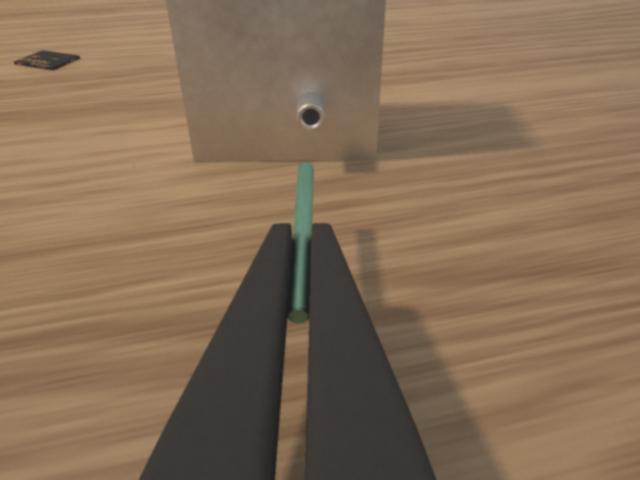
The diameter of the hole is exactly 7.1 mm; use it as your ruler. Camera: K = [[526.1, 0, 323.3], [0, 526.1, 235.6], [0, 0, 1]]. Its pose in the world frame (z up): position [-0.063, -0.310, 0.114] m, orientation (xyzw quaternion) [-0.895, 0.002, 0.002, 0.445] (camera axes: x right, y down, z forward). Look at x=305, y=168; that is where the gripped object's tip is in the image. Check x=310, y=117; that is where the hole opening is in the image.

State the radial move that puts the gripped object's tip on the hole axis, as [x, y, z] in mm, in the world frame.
[0.9, 0.0, 0.0]
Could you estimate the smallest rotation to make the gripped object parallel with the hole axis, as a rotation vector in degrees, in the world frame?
[0, 0, 0]
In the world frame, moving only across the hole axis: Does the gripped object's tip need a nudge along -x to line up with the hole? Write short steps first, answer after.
Move right ≈ 0.9 mm, along [1.00, 0.00, -0.07]
Move to the far side ≈ 0.0 mm, along [-0.07, 0.00, -1.00]
x: 0.9 × 1.0 + 0.0 × -0.07 = 0.9 mm
Answer: No
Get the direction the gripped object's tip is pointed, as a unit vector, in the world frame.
[0.00, 1.00, 0.00]
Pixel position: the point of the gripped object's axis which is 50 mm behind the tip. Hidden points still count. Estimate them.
x=300, y=266
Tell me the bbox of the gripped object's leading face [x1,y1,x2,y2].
[299, 162, 312, 174]
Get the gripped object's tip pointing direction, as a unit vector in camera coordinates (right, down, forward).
[0.00, -0.60, 0.80]
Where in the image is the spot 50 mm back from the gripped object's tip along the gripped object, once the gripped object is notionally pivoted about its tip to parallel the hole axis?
x=300, y=266
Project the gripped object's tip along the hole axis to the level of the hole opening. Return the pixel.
x=308, y=117
